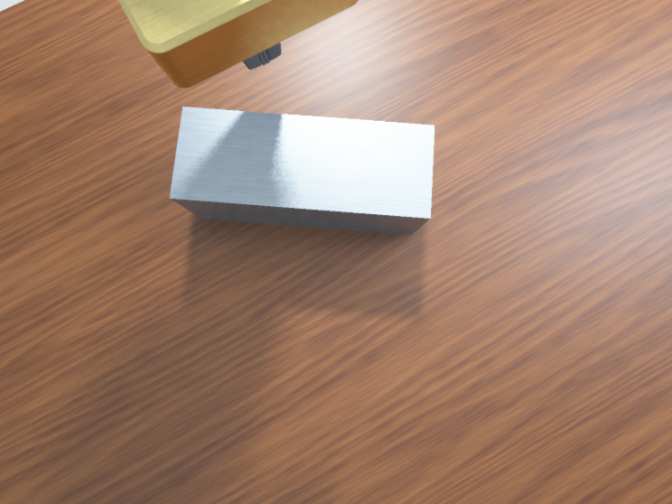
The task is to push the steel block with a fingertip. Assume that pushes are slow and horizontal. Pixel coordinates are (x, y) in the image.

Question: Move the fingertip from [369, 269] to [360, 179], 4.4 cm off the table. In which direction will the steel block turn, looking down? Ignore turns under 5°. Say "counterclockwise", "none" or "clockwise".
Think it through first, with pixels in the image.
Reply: In the image, it goes mostly up.
The center of mass is at [307, 176]. Projected to the push's height, it's at [306, 171].
The push's line passes right of the center of mass.
Pushing up, right of the center of mass, turns it counterclockwise.
Answer: counterclockwise
